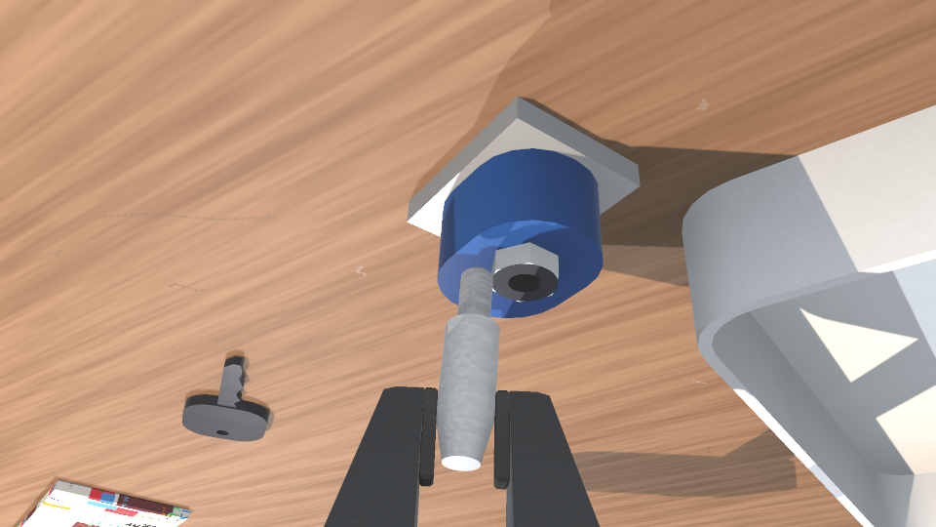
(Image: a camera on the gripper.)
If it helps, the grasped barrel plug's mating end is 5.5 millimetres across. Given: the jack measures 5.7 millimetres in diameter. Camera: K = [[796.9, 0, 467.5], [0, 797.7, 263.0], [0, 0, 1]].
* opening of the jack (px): (524, 283)
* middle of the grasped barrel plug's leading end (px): (477, 273)
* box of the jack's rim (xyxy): [508, 273, 541, 292]
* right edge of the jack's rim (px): (541, 283)
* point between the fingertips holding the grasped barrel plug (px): (466, 393)
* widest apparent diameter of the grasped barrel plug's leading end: 22 px
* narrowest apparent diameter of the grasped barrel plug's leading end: 13 px
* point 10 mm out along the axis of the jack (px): (524, 332)
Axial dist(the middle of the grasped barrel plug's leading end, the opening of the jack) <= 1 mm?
yes
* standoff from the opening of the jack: 0 mm
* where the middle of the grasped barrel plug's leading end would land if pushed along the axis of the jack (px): (477, 272)
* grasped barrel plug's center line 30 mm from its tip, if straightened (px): (470, 438)
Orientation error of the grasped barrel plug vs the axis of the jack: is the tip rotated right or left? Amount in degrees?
right, 2°
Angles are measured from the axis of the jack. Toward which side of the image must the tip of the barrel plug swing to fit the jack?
Left
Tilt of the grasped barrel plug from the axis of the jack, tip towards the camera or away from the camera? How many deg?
away, 1°
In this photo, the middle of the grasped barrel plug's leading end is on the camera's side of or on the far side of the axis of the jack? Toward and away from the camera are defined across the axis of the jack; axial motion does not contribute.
camera's side
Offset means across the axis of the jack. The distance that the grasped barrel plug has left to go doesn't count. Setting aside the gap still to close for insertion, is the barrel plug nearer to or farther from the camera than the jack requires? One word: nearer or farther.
nearer
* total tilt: 2°
